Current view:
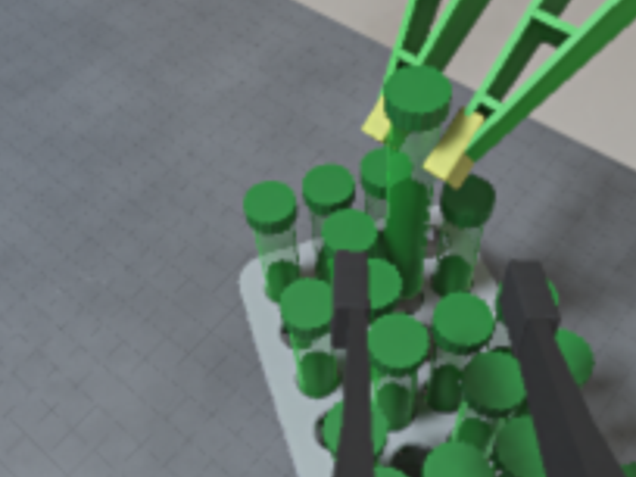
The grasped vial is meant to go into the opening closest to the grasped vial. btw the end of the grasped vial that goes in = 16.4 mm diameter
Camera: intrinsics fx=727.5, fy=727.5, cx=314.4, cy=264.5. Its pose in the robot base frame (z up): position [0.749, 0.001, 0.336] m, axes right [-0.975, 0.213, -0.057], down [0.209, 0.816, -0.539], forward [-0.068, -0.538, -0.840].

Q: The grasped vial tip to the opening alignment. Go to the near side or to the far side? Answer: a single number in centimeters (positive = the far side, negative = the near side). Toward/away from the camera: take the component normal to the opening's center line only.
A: 0.0
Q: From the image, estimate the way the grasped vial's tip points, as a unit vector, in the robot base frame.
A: [0.00, 0.00, -1.00]
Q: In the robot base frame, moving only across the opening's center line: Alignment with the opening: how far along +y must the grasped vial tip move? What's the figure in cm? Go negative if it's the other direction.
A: 0.0
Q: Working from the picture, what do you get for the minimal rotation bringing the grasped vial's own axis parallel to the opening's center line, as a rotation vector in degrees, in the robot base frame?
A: [0, 0, 0]
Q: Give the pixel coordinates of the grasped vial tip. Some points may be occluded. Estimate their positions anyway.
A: [402, 284]
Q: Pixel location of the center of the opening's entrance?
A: [402, 297]
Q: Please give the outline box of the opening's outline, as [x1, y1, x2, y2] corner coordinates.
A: [382, 281, 422, 315]
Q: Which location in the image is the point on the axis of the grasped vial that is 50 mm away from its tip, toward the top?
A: [407, 216]
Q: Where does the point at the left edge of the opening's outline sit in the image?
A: [382, 296]
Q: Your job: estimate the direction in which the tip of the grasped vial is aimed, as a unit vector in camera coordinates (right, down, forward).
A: [0.06, 0.54, 0.84]
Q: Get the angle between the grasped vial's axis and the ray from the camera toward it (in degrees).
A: 31°
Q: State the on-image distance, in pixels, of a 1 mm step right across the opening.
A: 2.3
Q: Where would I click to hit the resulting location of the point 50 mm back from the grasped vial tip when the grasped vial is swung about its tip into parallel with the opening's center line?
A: [408, 216]
